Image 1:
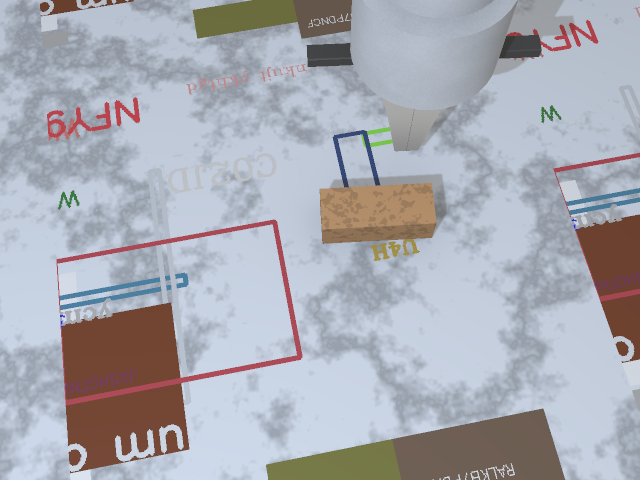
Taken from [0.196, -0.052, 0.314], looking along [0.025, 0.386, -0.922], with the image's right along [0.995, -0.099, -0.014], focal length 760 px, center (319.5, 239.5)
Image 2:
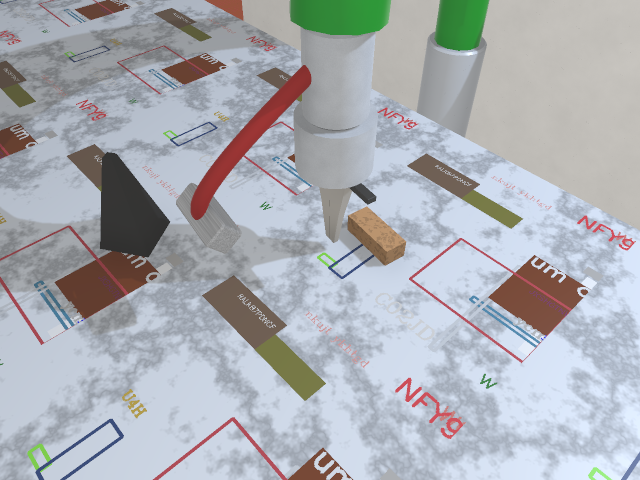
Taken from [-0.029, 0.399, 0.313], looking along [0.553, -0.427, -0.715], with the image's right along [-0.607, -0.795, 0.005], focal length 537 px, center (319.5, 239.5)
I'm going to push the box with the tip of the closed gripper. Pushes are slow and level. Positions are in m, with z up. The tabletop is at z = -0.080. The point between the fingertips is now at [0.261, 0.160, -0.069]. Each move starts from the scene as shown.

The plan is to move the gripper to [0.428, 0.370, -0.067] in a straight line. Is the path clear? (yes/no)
no

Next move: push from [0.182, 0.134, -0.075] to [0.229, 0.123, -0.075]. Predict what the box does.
It slides along with almost no turn.

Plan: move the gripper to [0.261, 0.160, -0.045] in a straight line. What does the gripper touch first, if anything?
Nothing

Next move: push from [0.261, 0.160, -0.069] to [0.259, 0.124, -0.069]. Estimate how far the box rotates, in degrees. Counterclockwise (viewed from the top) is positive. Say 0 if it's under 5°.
-15

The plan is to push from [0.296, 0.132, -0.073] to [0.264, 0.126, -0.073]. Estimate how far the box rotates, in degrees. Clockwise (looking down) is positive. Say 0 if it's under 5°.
0

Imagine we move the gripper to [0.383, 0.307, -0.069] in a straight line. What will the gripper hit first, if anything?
The pyramid
